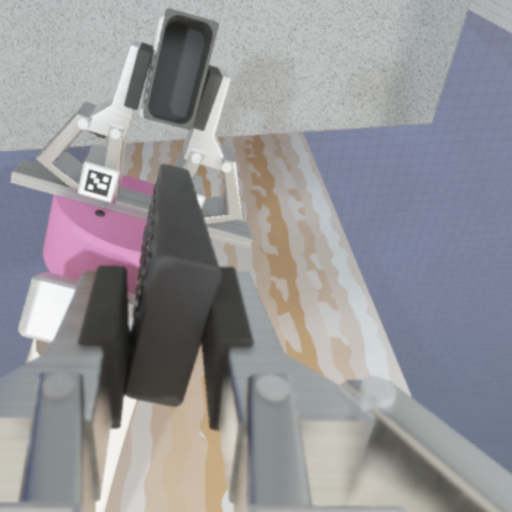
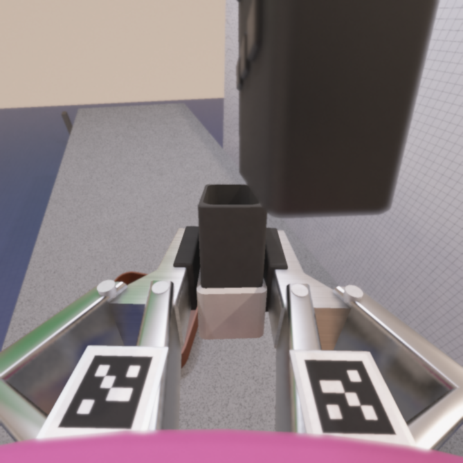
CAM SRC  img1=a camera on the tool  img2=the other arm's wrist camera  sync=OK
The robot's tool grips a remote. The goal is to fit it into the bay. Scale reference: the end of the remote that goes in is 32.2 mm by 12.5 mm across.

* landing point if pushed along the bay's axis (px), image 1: [165, 199]
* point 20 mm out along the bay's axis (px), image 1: [183, 69]
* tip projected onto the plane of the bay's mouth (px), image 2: [281, 247]
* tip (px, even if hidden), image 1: [166, 205]
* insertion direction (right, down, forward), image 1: [-0.03, -0.35, 0.94]
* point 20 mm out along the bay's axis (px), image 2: [230, 134]
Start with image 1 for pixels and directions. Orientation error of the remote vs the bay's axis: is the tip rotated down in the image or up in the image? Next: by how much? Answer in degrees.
up, 1°
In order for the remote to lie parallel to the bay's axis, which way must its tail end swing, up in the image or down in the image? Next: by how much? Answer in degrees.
up, 1°
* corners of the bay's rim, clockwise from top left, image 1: [168, 11], [215, 25], [189, 126], [145, 115]
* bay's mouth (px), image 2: [230, 192]
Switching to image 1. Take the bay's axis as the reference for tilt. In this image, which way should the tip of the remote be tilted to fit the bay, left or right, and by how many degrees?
Left, 2 degrees
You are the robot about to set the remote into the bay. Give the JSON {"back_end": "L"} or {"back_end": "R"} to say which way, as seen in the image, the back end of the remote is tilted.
{"back_end": "L"}
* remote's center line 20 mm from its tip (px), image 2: [297, 28]
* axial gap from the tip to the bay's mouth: 1.06 cm
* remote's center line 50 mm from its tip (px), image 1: [167, 246]
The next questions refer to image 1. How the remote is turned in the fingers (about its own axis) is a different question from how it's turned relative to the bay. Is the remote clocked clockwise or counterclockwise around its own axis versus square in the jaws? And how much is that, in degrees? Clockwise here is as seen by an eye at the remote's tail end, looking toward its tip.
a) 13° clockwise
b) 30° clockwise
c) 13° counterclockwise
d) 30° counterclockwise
a
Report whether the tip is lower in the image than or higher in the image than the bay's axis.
lower
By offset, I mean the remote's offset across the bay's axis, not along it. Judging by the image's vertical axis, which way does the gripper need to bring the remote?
Up
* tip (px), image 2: [286, 186]
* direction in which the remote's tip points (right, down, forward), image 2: [0.02, 0.93, 0.36]
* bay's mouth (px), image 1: [179, 71]
